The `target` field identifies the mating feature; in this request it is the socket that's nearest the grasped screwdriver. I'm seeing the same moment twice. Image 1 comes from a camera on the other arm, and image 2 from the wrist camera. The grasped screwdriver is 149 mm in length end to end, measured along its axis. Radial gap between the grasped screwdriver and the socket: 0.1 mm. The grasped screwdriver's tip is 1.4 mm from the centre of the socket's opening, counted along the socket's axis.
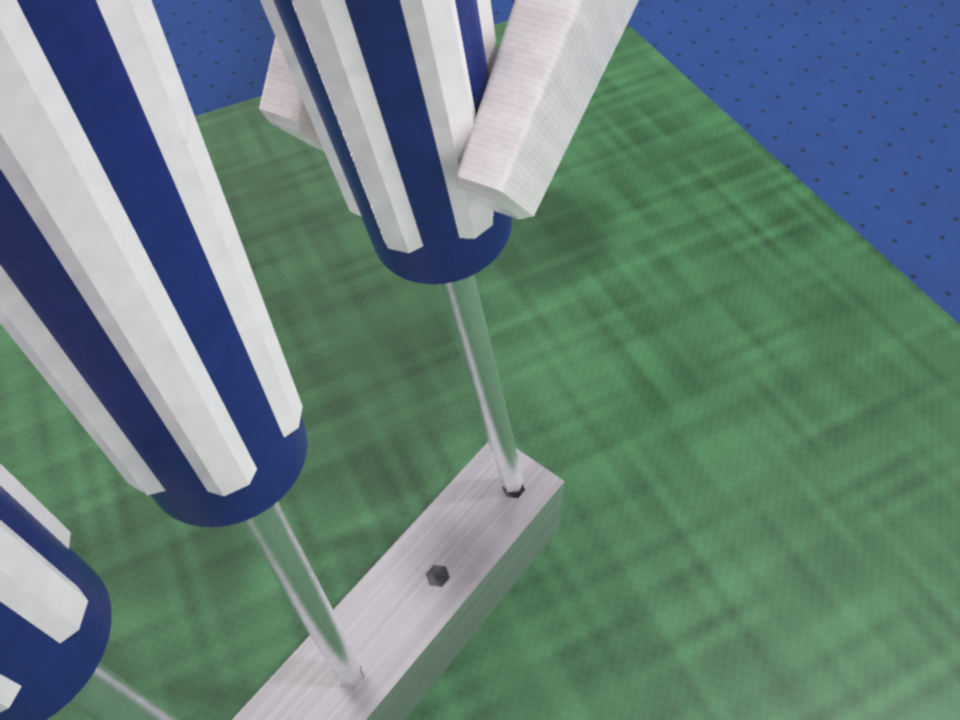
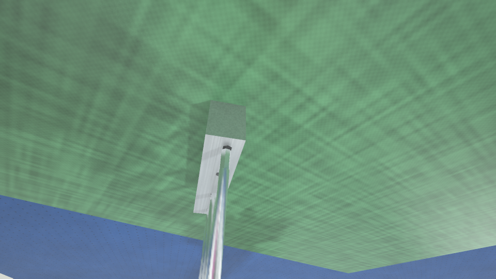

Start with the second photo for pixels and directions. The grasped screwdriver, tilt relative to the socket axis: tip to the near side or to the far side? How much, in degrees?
9.7° to the near side
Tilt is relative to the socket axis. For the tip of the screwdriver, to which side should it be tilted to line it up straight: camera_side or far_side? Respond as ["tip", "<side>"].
["tip", "far_side"]
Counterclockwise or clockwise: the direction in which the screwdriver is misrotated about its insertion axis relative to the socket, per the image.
counterclockwise
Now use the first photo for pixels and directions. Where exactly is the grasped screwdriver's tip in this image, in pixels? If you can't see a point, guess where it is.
(512, 482)
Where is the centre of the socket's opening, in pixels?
(513, 488)
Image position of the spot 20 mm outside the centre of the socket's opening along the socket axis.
(514, 438)
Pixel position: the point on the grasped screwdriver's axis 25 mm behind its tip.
(499, 435)
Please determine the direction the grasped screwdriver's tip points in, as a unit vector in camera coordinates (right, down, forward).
[0.13, 0.47, 0.87]
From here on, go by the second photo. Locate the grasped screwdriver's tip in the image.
(226, 150)
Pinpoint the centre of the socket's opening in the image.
(227, 148)
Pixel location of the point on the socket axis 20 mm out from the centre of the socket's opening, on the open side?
(224, 185)
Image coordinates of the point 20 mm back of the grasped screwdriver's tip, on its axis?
(222, 191)
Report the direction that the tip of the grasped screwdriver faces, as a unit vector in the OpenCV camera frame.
[0.04, -0.86, 0.51]
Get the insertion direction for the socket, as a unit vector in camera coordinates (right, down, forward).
[0.00, -0.76, 0.65]
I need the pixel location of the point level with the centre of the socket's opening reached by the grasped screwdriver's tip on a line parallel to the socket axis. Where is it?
(226, 147)
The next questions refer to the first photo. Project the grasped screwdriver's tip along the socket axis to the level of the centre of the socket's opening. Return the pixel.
(512, 486)
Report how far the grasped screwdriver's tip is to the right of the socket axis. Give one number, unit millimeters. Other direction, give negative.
0
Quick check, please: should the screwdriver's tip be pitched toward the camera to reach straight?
Yes
